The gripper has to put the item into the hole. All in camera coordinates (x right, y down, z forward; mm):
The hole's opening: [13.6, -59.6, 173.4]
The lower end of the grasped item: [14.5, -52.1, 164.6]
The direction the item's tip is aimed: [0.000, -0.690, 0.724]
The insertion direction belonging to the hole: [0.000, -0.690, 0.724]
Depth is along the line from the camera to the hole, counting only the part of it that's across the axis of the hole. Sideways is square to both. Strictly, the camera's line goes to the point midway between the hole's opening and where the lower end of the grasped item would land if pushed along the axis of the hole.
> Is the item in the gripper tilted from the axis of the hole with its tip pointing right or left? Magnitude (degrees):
0 degrees
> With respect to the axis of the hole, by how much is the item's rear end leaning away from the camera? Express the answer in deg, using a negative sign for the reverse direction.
0
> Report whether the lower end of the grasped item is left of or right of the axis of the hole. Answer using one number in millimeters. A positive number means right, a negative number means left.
1
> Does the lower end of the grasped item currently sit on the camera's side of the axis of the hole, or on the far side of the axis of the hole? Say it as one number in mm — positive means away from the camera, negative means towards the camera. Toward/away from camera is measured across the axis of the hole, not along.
0
